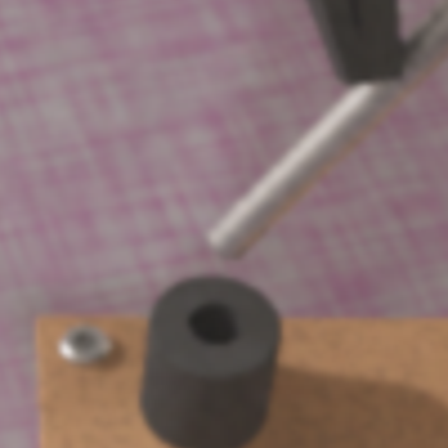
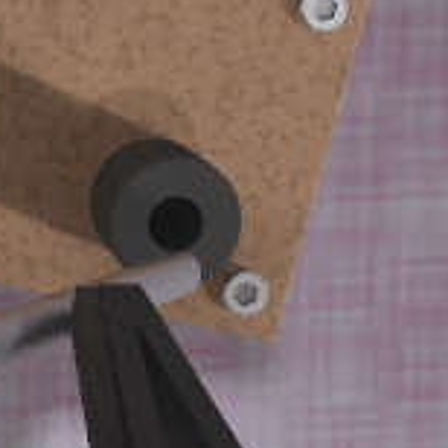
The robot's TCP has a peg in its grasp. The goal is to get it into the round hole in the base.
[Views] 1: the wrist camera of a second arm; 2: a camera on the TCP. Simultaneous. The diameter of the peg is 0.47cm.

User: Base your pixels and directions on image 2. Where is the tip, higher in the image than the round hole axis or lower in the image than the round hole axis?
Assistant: Lower
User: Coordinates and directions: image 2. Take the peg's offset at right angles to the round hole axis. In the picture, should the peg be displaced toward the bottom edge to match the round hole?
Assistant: No
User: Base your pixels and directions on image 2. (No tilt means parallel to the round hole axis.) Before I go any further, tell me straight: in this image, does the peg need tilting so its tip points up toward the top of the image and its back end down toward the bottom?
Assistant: Yes
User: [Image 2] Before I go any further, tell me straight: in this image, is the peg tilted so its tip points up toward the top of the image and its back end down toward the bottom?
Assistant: No
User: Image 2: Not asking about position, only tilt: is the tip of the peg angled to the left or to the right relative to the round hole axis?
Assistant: Right
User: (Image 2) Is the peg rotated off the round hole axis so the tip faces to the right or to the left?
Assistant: Right
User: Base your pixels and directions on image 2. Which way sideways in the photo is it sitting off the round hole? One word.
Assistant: left
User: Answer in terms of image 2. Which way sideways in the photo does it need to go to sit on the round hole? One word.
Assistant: right
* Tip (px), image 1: [222, 246]
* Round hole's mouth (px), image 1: [215, 323]
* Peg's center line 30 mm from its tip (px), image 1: [404, 67]
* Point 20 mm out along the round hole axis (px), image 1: [234, 203]
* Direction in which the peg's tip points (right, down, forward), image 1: [-0.57, 0.57, 0.59]
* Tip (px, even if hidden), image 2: [182, 271]
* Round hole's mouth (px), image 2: [175, 224]
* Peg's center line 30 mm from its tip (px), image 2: [51, 320]
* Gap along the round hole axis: 9.1 mm
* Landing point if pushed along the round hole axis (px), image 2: [167, 254]
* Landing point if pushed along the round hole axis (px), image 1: [214, 299]
